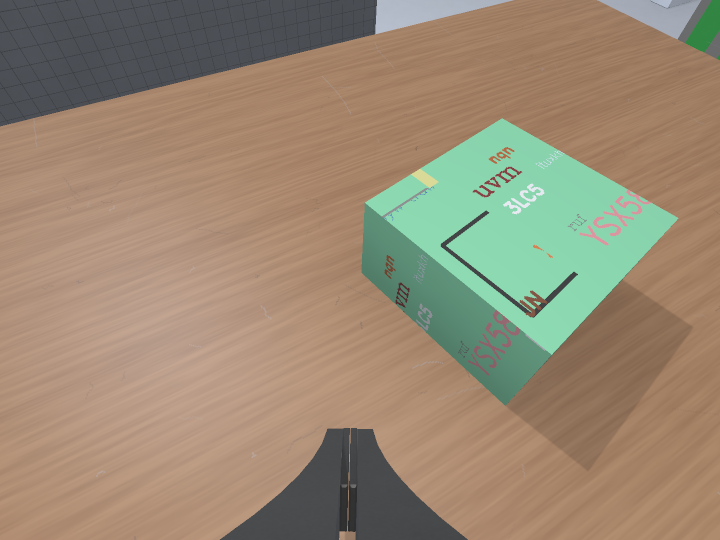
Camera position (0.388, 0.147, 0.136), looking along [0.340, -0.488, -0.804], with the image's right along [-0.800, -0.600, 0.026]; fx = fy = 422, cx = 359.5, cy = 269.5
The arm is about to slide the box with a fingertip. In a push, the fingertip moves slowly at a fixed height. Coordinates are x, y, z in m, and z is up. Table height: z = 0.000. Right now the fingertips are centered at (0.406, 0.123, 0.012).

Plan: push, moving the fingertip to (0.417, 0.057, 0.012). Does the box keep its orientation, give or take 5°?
No
